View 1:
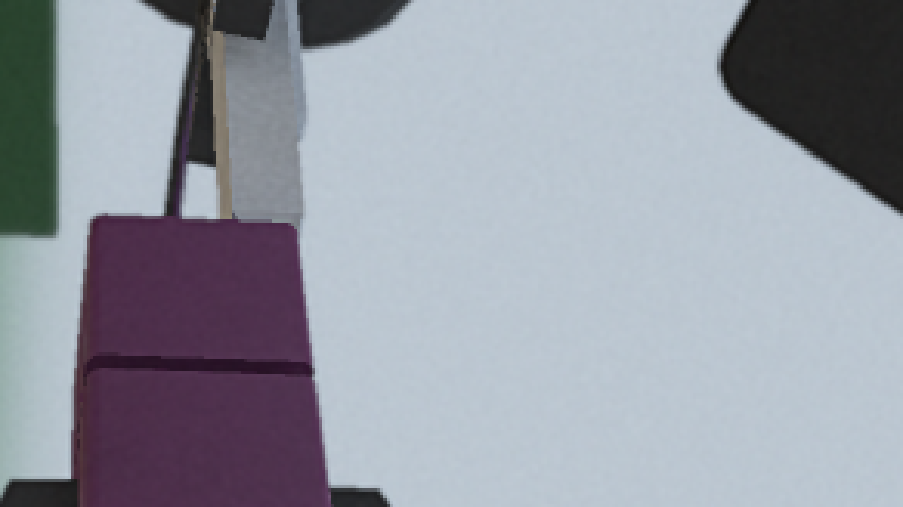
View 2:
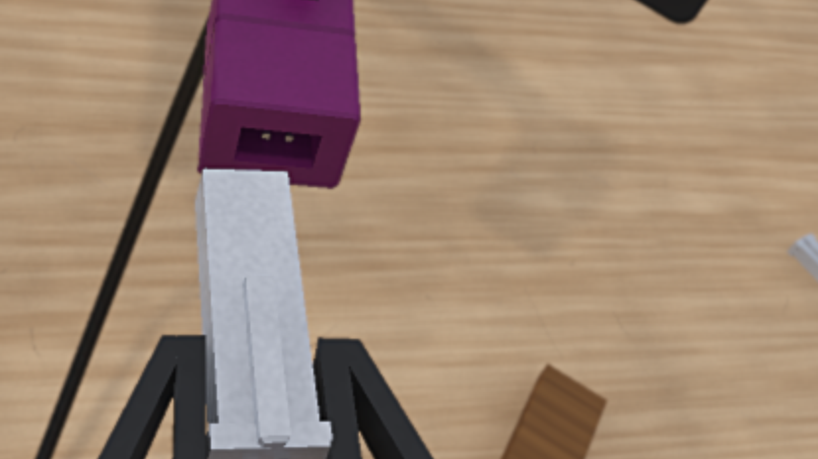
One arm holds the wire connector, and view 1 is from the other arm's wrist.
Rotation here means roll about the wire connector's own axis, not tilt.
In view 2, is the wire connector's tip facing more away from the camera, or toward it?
away
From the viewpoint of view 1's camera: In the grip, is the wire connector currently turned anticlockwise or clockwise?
anticlockwise
